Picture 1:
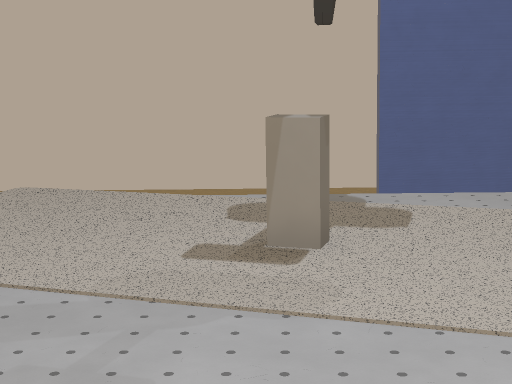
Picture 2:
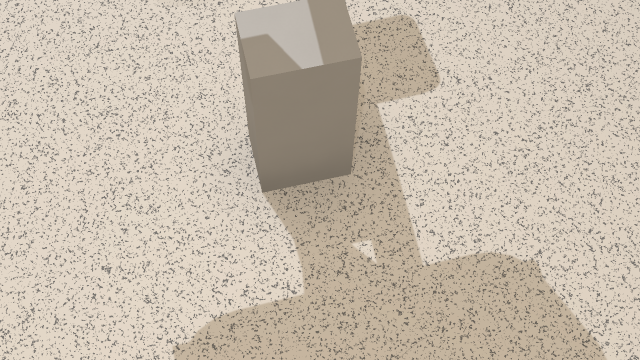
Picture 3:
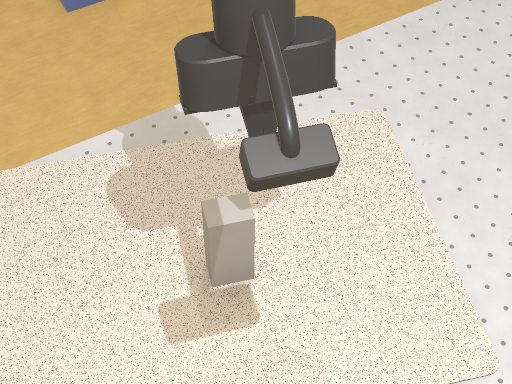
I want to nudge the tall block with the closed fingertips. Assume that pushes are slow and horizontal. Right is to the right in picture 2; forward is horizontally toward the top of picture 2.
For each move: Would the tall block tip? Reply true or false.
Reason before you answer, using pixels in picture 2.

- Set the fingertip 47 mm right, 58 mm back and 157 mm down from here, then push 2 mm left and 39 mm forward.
Center of mass: (298, 101)
Path: (325, 203) to (321, 132)
The push is 29 mm up, and the edge of the base is 17 mm past the center of mass.
Tipping takes table friction over about 0.6, and most tables have less.
Answer: false
